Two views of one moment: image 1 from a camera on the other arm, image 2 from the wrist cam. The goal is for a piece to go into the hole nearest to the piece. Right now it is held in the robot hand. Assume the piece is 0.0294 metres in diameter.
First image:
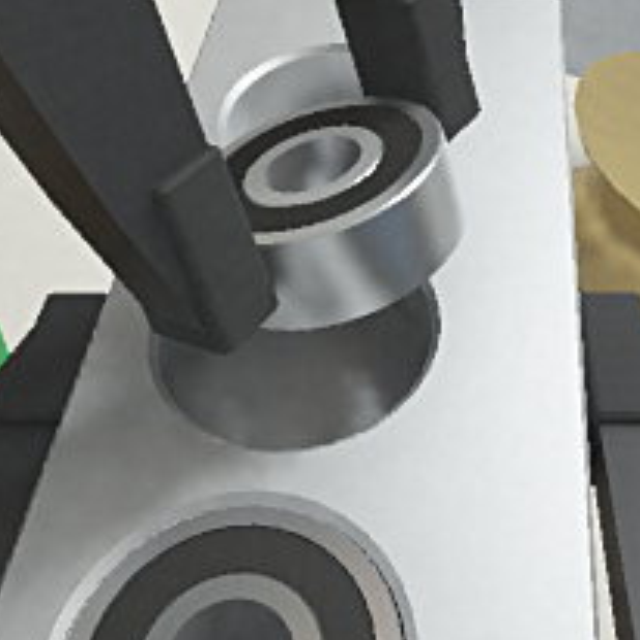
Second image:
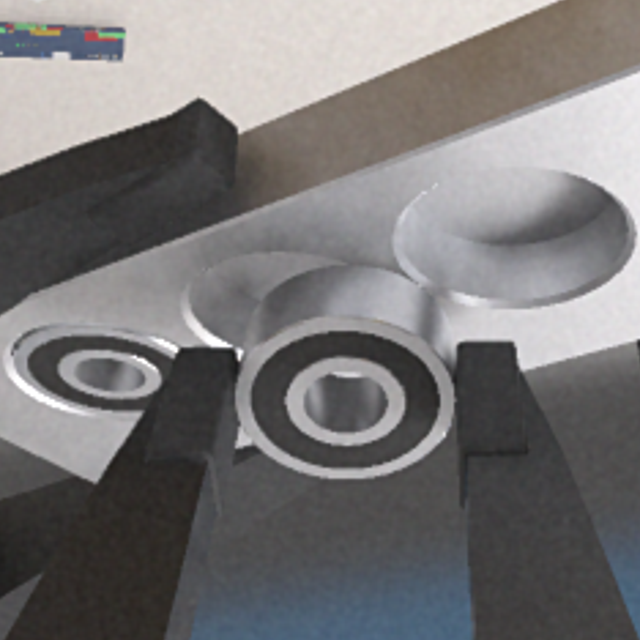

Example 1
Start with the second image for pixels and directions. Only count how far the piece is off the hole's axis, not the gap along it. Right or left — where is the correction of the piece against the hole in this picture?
Left
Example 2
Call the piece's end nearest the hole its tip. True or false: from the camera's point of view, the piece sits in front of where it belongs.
True
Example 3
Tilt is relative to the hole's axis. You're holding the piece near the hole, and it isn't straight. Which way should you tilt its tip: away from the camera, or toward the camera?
toward
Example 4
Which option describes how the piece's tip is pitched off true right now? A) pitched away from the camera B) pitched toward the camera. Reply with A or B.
A
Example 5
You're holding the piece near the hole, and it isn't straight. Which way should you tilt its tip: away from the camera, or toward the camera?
toward
